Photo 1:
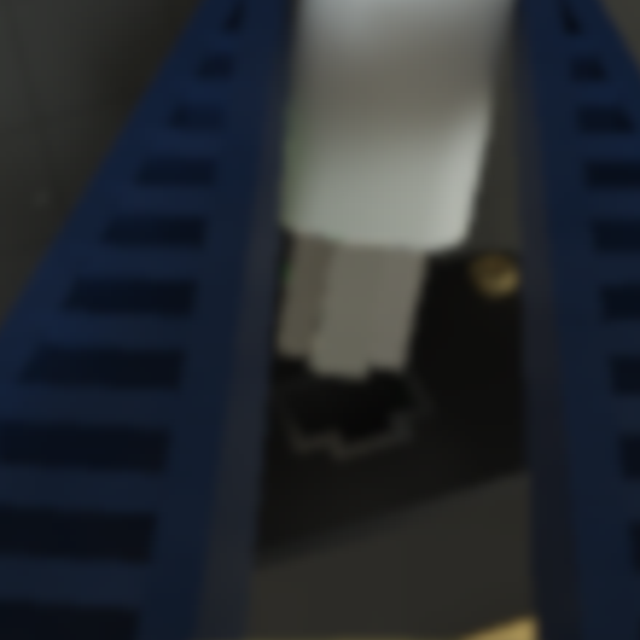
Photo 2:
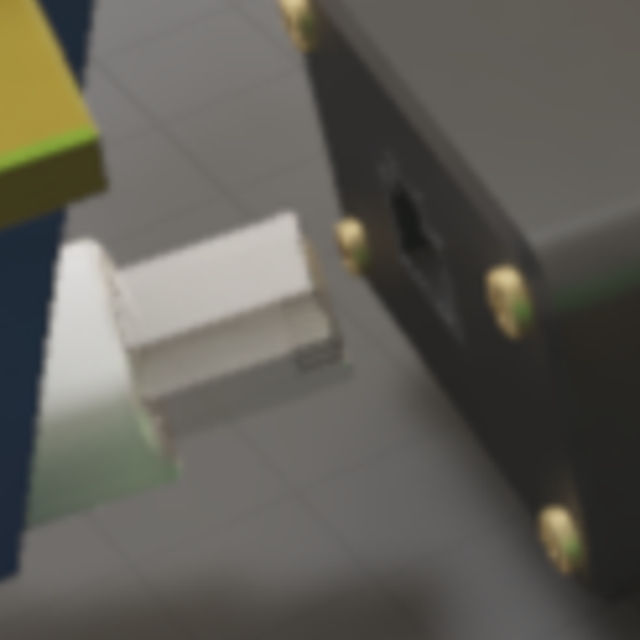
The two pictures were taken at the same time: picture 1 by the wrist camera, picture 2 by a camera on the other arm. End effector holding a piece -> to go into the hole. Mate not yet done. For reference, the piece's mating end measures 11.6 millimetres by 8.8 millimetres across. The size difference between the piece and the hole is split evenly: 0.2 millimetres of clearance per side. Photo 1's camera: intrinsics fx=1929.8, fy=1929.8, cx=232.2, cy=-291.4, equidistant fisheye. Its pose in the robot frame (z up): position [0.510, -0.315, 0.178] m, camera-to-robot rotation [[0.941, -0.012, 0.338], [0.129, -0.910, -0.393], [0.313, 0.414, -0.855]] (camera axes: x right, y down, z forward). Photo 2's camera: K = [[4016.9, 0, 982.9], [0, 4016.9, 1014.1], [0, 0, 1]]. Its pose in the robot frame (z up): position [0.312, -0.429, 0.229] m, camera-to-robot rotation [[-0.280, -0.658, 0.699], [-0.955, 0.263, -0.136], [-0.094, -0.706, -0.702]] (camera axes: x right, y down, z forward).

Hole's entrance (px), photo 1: (349, 400)
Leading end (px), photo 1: (339, 342)
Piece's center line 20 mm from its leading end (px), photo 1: (374, 160)
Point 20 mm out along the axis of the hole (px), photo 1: (349, 252)
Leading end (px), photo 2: (324, 295)
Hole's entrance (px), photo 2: (421, 253)
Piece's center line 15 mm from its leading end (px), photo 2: (139, 358)
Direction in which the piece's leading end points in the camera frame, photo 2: [0.95, -0.32, 0.00]
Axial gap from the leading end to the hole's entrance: 8.4 mm
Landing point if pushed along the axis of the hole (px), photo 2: (425, 260)
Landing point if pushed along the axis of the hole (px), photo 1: (339, 402)

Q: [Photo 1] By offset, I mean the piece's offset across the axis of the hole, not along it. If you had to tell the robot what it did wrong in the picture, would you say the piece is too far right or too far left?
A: I'd say it's too far left.

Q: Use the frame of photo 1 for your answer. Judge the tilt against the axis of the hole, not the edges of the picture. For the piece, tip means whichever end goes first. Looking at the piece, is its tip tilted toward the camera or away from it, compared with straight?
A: toward

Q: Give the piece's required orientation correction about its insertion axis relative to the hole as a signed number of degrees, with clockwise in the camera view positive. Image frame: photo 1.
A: -23°

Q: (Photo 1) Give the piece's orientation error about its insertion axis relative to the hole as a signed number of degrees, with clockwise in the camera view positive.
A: 23°

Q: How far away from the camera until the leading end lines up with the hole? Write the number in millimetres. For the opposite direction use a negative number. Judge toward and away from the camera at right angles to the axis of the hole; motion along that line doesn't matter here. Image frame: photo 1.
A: +0.2

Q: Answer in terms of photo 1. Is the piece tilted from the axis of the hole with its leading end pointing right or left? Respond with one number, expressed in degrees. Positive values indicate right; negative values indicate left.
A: -9

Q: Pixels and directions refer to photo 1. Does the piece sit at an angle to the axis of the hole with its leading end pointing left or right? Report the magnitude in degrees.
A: 9° left

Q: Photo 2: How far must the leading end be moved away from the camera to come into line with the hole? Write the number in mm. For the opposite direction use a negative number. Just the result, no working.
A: +0.7
